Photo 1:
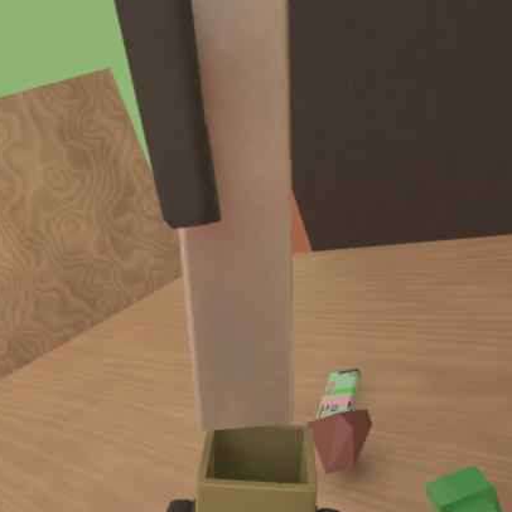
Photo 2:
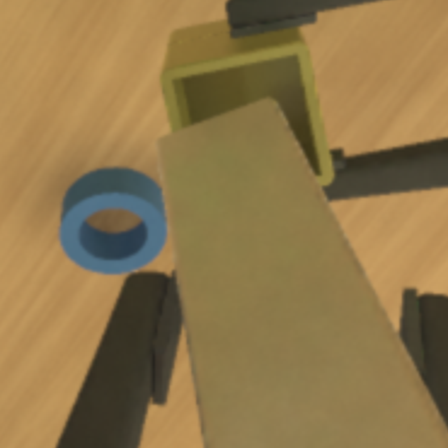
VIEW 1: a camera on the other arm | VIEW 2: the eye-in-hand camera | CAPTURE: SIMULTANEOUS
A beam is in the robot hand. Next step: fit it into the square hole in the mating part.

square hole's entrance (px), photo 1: (258, 452)
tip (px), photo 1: (243, 399)
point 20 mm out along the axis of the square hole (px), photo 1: (262, 371)
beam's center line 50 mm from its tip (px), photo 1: (230, 172)
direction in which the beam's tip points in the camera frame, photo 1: [0.04, 0.89, 0.45]
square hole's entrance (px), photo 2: (247, 127)
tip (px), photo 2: (234, 174)
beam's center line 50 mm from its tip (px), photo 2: (286, 330)
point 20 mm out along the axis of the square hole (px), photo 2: (250, 163)
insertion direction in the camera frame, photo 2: [-0.05, -0.11, 0.99]
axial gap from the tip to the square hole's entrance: 11 mm
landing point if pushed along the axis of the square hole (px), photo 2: (233, 153)
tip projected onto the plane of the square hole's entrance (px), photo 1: (241, 442)

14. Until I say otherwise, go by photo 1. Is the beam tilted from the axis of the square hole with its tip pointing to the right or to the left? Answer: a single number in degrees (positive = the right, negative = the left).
+5

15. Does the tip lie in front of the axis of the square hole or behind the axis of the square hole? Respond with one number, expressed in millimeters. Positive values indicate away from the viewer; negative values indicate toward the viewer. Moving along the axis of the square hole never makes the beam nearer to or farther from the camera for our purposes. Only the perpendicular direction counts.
+3

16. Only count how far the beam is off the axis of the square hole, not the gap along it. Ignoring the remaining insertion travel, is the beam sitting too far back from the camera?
Yes.

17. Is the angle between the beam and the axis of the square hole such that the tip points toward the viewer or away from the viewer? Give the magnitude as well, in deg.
away, 5°

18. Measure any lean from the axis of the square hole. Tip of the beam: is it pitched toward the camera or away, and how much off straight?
Away, 5°

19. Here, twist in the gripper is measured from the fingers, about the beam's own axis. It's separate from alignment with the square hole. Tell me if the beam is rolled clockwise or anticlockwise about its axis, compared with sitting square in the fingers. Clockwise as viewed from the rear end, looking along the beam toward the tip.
anticlockwise

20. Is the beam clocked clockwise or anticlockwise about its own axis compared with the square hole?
anticlockwise
